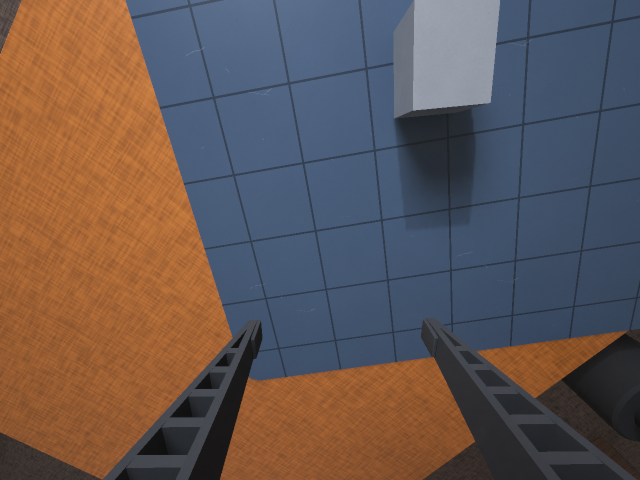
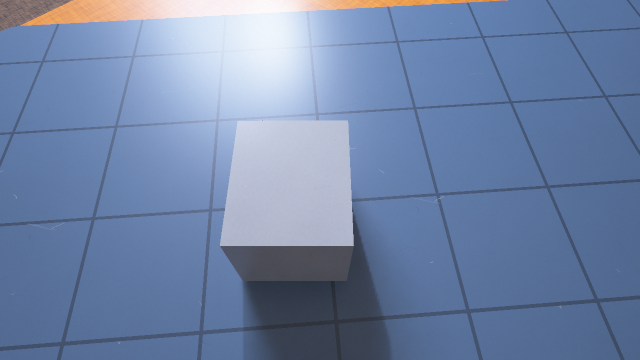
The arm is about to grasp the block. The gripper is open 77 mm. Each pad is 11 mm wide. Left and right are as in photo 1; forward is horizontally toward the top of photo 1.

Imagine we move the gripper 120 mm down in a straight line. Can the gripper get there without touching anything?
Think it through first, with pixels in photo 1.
Path of the gripper's tip: (341, 328) to (331, 246)
Height above the table: 111 mm to -9 mm
After 111 mm, a finger hits the table at (378, 244).
Answer: No
